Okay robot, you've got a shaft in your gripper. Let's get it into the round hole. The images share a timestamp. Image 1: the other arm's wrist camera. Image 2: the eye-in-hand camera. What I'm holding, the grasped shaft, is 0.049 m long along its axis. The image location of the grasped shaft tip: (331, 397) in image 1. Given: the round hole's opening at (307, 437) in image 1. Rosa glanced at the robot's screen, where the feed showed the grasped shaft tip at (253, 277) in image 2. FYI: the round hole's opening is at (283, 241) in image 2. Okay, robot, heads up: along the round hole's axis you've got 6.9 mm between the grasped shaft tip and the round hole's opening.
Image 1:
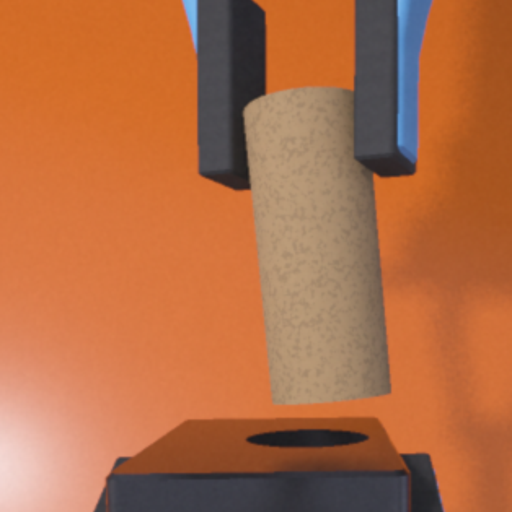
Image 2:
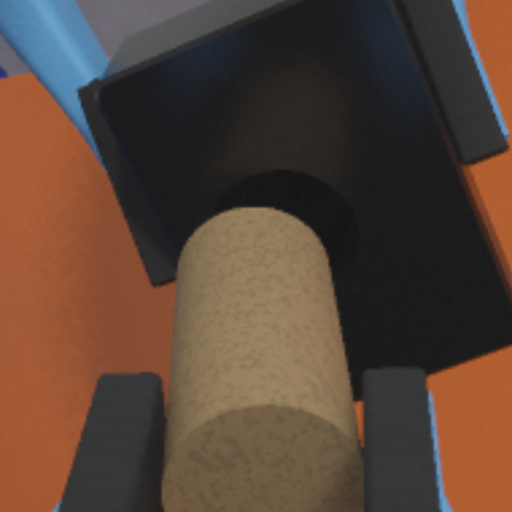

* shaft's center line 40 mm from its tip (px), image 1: (310, 162)
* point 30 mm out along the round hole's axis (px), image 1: (304, 262)
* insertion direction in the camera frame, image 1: [0.01, 0.99, 0.12]
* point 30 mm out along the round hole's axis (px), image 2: (273, 347)
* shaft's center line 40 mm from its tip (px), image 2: (262, 442)
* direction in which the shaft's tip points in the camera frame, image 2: [-0.09, -0.46, 0.88]
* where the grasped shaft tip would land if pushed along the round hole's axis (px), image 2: (256, 255)
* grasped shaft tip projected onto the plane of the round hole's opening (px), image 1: (332, 437)

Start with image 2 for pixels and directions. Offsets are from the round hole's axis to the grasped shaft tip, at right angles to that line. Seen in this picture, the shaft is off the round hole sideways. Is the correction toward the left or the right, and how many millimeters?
Toward the right, 3.4 mm

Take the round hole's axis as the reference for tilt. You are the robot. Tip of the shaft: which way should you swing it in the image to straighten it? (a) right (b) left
a

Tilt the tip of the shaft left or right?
Right

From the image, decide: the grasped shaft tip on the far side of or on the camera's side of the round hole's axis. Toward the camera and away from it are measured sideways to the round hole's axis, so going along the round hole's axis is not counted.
far side

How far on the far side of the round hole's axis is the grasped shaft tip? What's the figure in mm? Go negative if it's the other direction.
+2.6

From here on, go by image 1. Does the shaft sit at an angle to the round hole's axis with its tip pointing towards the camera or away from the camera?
towards
